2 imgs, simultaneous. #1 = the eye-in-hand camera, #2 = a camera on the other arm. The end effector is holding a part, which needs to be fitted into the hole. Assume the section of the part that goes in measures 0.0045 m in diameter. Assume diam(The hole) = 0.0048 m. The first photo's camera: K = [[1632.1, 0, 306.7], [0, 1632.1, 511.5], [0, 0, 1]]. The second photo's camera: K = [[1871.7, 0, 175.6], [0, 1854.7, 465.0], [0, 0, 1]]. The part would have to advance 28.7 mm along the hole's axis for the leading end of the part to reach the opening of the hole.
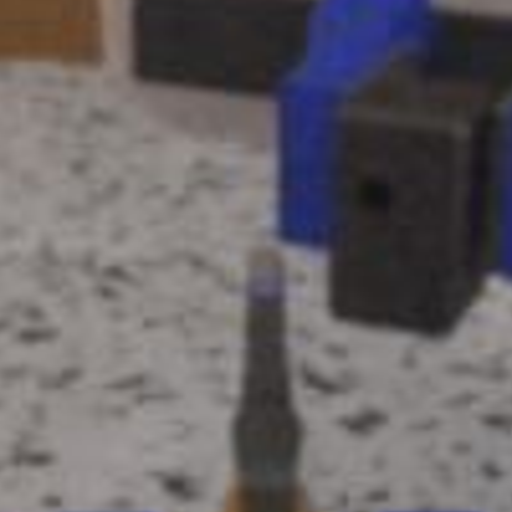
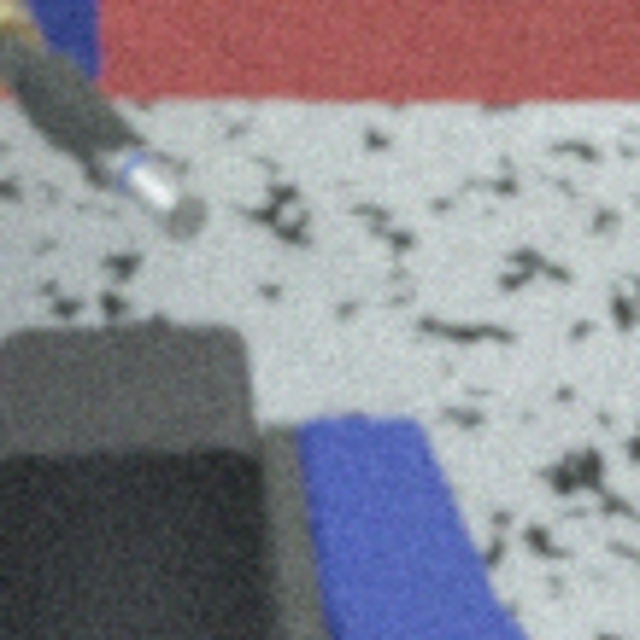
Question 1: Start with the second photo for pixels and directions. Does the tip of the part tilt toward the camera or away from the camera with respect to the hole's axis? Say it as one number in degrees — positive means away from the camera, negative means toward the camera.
-5
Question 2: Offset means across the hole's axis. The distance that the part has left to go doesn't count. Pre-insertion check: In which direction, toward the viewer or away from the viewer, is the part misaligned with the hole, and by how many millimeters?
Toward the viewer, 1.5 mm
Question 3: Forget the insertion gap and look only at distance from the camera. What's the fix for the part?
Move it away from the camera.
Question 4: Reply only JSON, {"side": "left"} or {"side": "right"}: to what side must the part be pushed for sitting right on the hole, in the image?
{"side": "left"}
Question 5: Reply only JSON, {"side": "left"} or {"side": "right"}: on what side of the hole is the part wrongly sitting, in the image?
{"side": "right"}
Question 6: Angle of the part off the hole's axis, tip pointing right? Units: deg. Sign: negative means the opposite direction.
22
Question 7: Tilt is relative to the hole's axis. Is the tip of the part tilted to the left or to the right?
The tip is tilted to the right.
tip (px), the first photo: (265, 262)
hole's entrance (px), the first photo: (374, 197)
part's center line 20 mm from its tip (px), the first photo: (266, 356)
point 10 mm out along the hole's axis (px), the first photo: (348, 224)
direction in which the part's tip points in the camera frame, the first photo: [-0.02, -0.59, 0.81]
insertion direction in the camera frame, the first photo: [0.34, -0.47, 0.81]
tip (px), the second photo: (186, 218)
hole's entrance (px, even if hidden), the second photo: (159, 436)
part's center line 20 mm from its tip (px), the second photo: (99, 137)
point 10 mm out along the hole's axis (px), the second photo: (155, 359)
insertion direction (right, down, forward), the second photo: [0.04, 0.61, -0.79]
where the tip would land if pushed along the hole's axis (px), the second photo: (204, 416)
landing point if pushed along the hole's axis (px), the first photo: (349, 180)
